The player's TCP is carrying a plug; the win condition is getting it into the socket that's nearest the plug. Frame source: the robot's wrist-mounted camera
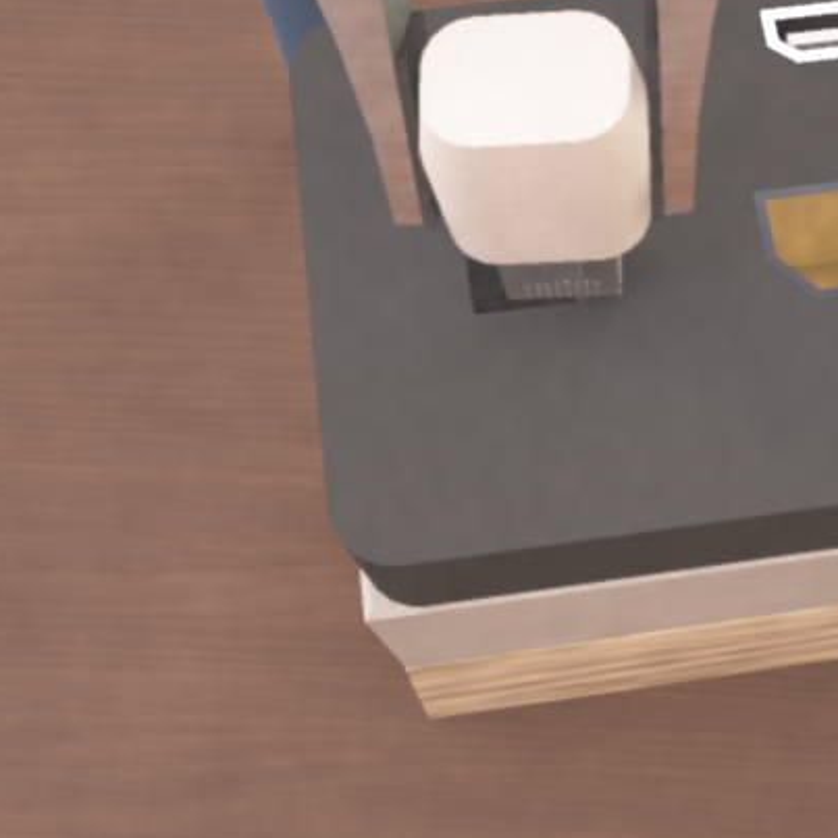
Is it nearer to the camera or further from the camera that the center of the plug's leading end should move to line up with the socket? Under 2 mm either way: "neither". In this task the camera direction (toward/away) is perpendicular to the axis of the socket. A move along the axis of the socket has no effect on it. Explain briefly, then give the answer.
Tip at (564, 268), socket at (525, 277)
Gap along the axis ≈ 0.7 mm
Pushed straight in, it lands at (564, 271)
Its miss has a component of 5.4 px further from the camera
Scale that way ≈ 8.78 px/mm
Offset = 5.4 / 8.78 = 0.6 mm
Final answer: neither
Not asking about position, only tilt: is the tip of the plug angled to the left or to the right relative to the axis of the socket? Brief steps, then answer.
Tip at (564, 268)
30 mm back along its center line: (530, 109)
If it were straight, that would be at (565, 99)
The difference has a component of 34.8 px to the left
At about 12.57 px/mm, that's 34.8 / 12.57 = 2.8 mm
Its tail end leans asin(2.8 / 30) = 5° that way, so its tip points to the right
Final answer: right
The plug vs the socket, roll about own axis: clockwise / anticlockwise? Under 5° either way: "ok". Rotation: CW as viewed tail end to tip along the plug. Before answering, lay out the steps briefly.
Across its tip, its midline runs from (508, 271) to (620, 266)
Matched to the socket, that would run from (509, 277) to (620, 259)
So it's rolled about 8° clockwise
Final answer: clockwise
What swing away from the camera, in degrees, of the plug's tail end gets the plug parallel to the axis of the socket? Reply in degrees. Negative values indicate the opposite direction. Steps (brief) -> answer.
If it were straight, the plug would be seen about 26° from end-on
It's seen about 25° from end-on
Its tail end leans 26 - 25 = 1° nearer to the camera, so its tip points further from the camera
Final answer: 1
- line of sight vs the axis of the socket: 26°
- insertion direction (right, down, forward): [-0.02, 0.29, 0.96]
